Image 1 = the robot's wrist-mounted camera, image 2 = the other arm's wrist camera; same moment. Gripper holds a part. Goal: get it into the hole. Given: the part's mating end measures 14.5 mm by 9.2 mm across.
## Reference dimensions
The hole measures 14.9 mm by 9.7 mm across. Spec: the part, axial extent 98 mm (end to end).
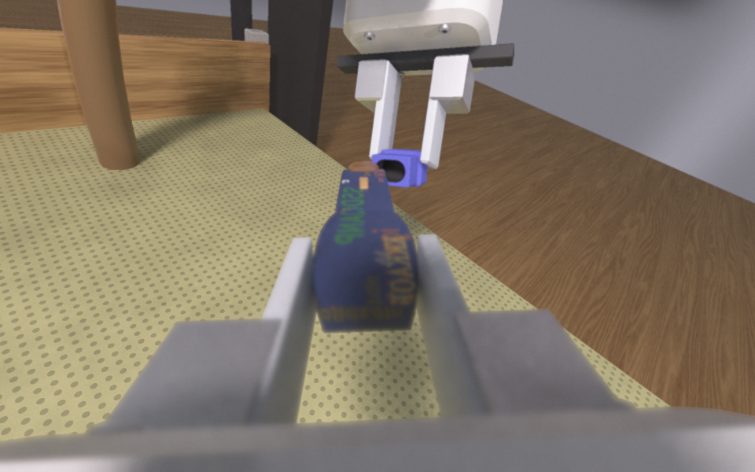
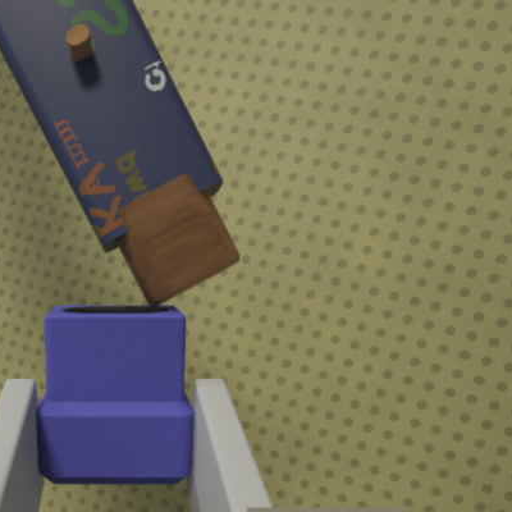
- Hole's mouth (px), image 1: (389, 170)
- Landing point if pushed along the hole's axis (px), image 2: (194, 309)
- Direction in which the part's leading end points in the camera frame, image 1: [-0.04, -0.46, 0.88]
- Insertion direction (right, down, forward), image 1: [0.43, -0.27, 0.86]
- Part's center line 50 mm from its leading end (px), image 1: (364, 215)
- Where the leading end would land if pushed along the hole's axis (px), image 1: (367, 170)
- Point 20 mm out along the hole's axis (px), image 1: (369, 175)
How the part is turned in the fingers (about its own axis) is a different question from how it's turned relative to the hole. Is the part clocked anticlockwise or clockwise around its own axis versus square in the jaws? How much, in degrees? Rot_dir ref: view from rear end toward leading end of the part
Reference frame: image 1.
0°
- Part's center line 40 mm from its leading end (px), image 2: (63, 25)
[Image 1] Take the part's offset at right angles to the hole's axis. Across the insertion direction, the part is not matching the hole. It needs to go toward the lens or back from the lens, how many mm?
Toward the lens, 11.1 mm.
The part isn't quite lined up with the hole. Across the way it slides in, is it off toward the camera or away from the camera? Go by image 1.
away
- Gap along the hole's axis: 3.5 mm
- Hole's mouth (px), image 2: (115, 309)
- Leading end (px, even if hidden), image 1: (363, 171)
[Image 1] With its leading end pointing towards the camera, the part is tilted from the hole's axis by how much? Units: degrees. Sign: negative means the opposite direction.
-25
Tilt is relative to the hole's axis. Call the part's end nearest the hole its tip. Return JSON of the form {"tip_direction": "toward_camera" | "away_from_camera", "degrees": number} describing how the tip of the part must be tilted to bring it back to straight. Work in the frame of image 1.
{"tip_direction": "toward_camera", "degrees": 25}
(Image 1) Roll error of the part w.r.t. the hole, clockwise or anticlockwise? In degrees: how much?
0°
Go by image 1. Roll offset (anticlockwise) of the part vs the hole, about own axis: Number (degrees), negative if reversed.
0
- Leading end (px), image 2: (195, 284)
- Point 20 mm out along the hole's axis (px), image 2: (115, 158)
